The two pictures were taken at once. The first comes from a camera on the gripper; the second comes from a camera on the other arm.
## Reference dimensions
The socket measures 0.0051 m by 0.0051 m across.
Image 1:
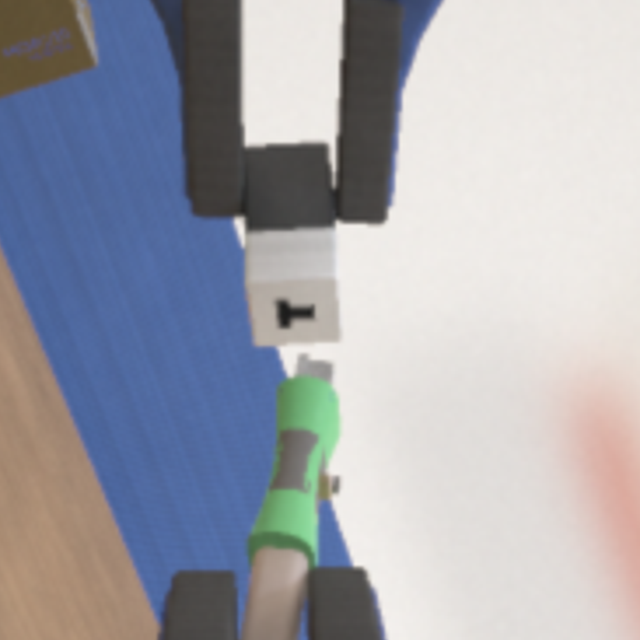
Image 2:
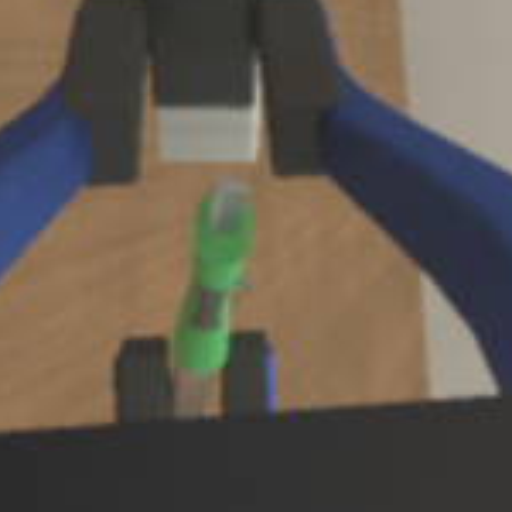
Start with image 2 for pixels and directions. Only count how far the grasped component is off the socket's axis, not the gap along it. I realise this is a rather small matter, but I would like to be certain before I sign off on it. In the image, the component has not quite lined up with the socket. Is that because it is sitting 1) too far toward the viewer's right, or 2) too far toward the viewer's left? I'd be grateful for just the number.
1
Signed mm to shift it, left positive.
3 mm
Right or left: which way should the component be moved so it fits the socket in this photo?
left
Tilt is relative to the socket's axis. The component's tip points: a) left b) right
b
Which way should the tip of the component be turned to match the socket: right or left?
Left
